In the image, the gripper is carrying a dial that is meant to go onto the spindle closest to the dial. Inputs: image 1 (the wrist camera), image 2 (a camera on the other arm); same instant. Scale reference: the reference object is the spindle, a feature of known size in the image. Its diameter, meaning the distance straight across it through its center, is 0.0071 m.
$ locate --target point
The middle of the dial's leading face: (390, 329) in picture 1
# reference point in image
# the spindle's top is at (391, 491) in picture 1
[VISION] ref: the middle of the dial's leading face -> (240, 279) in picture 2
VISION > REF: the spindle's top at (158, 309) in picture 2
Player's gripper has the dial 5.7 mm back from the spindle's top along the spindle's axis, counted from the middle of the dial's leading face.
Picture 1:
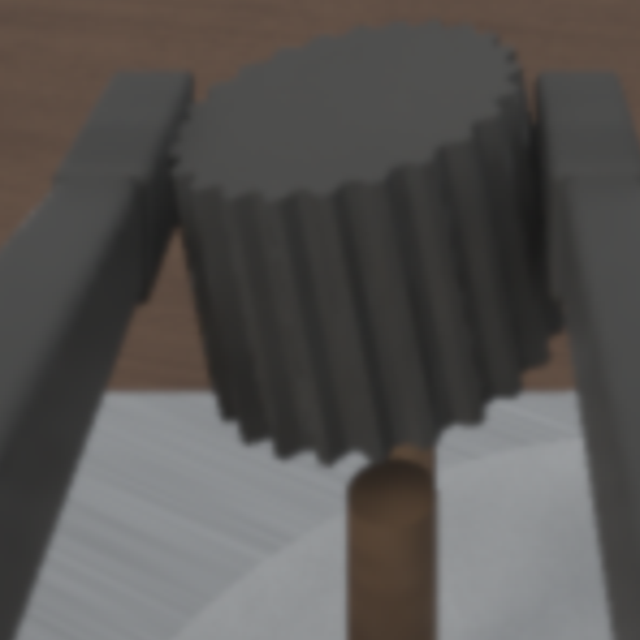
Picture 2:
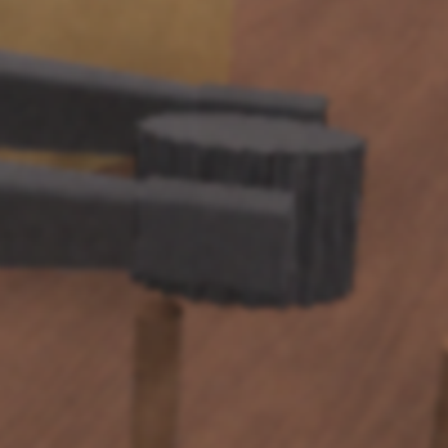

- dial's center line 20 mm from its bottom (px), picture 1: (345, 102)
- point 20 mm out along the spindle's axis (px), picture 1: (391, 233)
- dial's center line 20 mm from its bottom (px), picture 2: (251, 134)
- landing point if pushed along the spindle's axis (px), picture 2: (237, 317)
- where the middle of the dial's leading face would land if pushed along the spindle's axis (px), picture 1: (390, 395)
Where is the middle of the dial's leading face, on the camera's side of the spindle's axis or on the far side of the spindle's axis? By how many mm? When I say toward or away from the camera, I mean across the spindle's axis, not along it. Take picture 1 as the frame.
far side, 10.9 mm
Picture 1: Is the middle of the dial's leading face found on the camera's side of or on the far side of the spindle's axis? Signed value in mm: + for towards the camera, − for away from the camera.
-10.9
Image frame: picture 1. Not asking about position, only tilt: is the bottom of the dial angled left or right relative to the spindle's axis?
right
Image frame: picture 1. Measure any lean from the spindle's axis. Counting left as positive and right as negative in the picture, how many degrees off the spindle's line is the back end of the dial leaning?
11°
